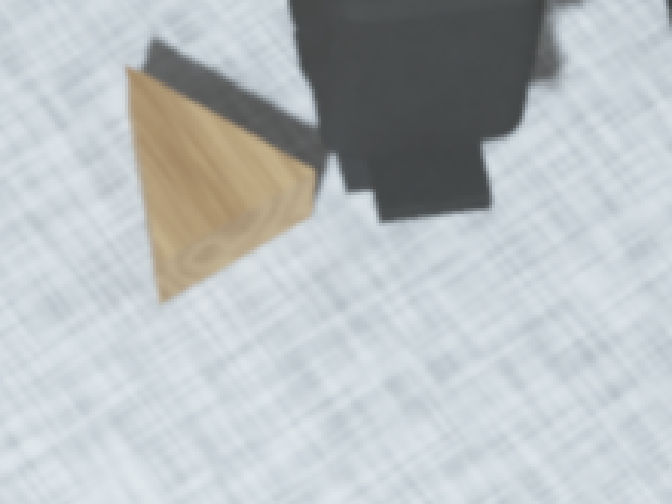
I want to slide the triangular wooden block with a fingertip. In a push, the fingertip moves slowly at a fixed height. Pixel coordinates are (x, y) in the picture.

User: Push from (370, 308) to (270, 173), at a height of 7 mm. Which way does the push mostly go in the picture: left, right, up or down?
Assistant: up

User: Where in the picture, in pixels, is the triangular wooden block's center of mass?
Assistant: (199, 188)

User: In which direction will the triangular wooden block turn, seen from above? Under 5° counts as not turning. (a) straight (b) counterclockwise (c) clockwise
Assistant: b
